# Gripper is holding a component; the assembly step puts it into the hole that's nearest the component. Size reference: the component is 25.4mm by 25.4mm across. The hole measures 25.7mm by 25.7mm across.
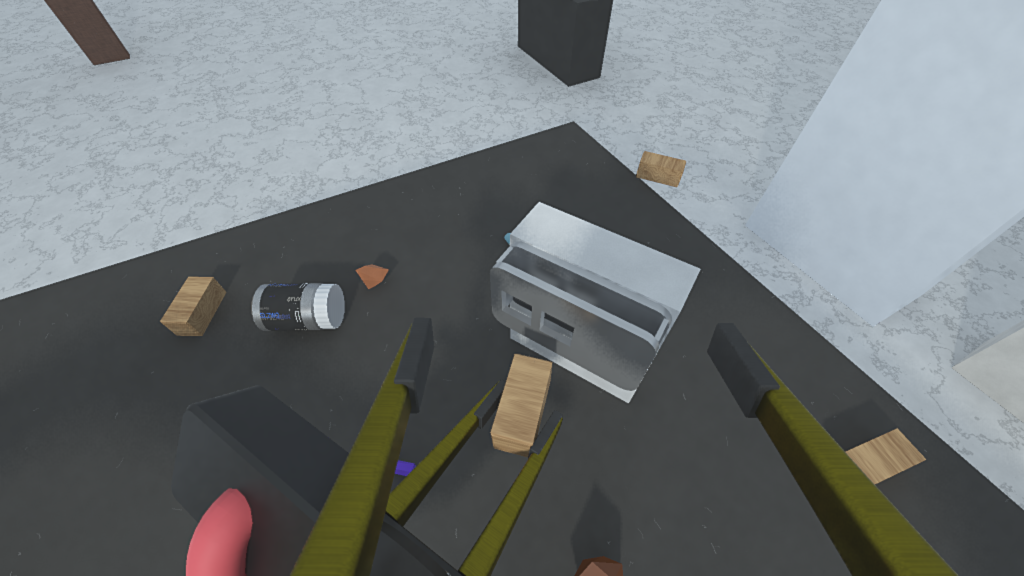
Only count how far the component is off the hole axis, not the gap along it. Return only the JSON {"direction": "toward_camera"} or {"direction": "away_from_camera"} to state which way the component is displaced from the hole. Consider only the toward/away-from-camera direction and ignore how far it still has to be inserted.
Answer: {"direction": "away_from_camera"}
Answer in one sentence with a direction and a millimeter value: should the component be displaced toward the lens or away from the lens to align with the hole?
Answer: It should be displaced 6.6 mm toward the lens.
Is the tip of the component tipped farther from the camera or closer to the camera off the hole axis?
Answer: Farther
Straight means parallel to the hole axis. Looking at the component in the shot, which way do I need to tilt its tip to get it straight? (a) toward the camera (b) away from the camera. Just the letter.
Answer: a
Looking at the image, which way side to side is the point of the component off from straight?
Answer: Left
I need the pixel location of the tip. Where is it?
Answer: [533, 366]
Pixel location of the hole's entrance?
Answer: [556, 329]
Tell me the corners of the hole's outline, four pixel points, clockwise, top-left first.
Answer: [541, 310], [574, 327], [570, 346], [539, 330]
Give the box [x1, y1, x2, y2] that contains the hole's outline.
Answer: [539, 310, 574, 346]
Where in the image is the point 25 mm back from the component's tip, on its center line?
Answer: [524, 399]
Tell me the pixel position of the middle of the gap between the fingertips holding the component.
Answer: [530, 401]
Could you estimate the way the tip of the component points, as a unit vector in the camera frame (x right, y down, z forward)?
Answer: [0.27, -0.76, 0.60]
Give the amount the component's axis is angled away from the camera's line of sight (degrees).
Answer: 63
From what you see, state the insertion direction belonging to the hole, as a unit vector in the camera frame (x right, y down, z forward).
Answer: [0.54, -0.67, 0.52]
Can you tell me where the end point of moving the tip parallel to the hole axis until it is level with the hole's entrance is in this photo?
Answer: [555, 333]
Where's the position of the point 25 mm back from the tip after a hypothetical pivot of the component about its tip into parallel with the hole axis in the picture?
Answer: [513, 395]
